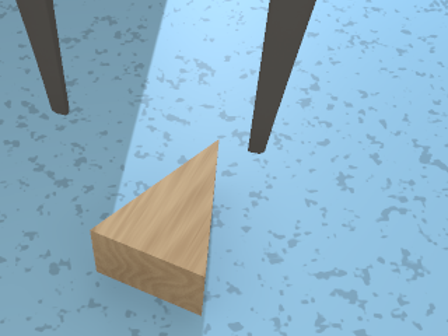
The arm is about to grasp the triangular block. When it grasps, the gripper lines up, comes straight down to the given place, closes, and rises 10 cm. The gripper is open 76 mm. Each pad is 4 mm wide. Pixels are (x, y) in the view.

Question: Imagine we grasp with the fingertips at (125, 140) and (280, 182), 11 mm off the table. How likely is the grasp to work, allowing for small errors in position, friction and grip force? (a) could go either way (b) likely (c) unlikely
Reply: a
